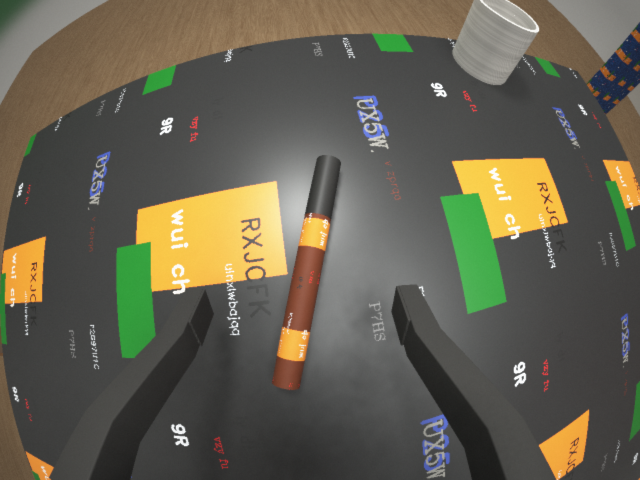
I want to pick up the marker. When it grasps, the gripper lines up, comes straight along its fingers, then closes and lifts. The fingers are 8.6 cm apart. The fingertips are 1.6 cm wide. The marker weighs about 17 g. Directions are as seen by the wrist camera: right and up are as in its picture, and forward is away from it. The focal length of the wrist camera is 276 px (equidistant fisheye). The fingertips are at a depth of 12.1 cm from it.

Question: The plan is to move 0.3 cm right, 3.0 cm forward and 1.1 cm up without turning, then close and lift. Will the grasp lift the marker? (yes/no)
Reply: yes

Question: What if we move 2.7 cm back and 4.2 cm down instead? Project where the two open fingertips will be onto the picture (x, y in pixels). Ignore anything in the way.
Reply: (197, 407) and (402, 409)

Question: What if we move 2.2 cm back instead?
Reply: (190, 312) and (407, 310)

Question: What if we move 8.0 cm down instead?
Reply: (226, 435) and (381, 436)

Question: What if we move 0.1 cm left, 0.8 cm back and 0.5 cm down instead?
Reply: (203, 316) and (396, 314)

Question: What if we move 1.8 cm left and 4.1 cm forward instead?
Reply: (209, 286) and (346, 285)

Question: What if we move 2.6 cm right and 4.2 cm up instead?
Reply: (261, 212) and (445, 209)

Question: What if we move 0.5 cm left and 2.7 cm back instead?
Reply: (172, 315) and (398, 315)

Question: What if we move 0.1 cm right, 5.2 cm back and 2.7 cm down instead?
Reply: (165, 410) and (429, 414)
